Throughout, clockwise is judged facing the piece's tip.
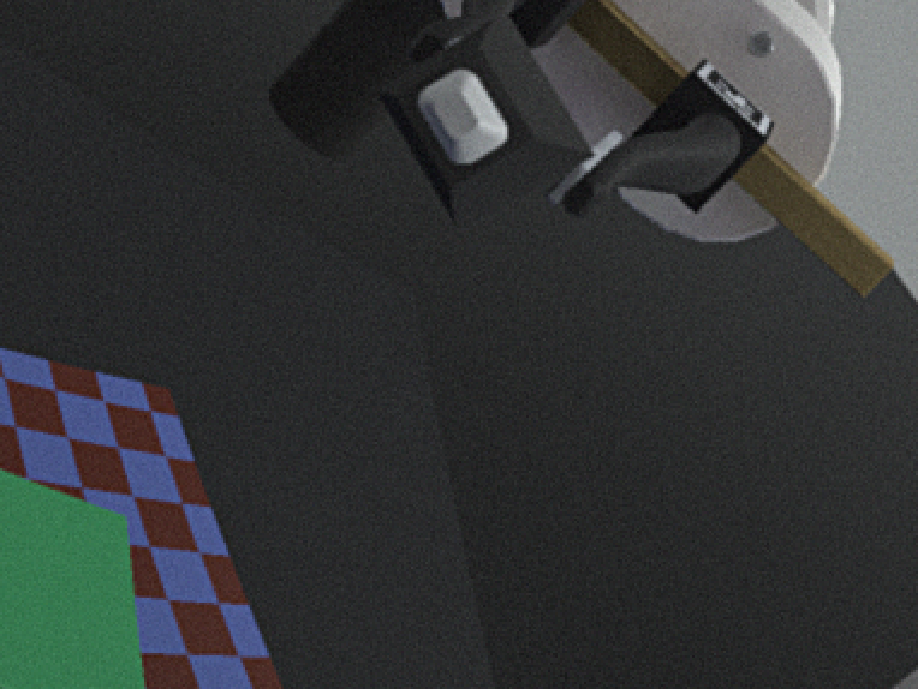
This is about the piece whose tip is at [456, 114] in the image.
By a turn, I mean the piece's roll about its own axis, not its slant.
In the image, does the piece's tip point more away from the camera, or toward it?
toward

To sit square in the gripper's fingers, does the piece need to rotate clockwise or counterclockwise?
counterclockwise
